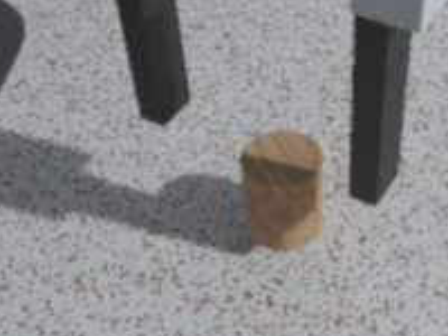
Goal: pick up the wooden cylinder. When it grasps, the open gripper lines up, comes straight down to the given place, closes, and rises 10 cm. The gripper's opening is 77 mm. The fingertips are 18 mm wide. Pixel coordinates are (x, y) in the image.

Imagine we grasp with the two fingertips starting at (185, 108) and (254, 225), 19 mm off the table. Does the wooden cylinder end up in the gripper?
No.
